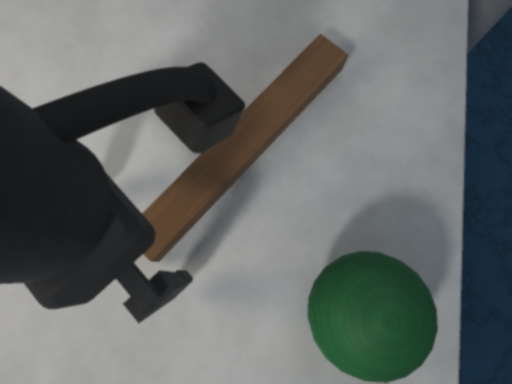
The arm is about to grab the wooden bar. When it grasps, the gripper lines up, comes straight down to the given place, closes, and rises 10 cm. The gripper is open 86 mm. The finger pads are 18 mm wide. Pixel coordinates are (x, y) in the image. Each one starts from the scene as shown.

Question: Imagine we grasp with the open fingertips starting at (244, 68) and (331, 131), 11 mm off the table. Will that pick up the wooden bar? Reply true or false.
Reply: true

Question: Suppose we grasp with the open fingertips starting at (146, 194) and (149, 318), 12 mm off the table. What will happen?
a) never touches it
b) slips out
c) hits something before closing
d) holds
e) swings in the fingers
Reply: b

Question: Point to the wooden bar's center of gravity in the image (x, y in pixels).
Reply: (242, 144)

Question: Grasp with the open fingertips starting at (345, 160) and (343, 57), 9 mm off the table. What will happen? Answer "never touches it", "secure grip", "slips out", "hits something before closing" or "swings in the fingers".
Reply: hits something before closing

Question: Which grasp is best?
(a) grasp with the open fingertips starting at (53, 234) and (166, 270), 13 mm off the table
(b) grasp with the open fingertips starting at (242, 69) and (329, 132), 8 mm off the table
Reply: (b)

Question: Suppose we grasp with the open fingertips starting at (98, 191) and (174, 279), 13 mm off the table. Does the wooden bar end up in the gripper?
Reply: Yes
